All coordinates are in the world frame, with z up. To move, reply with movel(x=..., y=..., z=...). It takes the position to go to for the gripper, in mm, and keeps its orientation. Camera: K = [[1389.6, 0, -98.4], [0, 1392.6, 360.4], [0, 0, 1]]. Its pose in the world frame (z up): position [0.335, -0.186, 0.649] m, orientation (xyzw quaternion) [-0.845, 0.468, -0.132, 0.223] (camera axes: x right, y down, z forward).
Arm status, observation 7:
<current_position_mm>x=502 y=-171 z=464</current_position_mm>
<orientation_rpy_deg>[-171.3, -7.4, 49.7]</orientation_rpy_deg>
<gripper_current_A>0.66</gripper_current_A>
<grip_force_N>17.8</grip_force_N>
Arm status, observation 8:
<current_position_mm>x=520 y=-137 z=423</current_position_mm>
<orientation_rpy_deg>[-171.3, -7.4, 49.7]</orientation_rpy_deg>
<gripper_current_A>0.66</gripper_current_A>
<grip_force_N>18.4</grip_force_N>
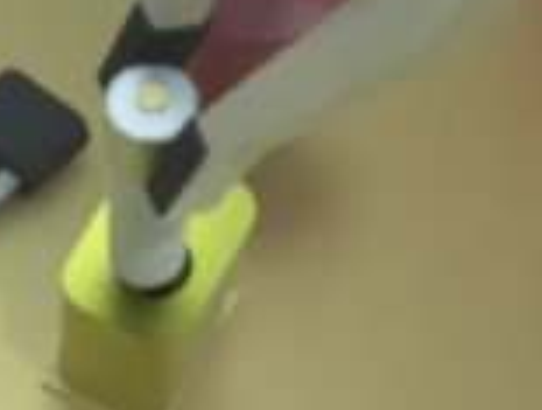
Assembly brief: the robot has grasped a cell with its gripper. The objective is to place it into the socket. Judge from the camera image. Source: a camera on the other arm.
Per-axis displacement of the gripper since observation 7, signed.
x=18 y=34 z=-41
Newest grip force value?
18.4 N
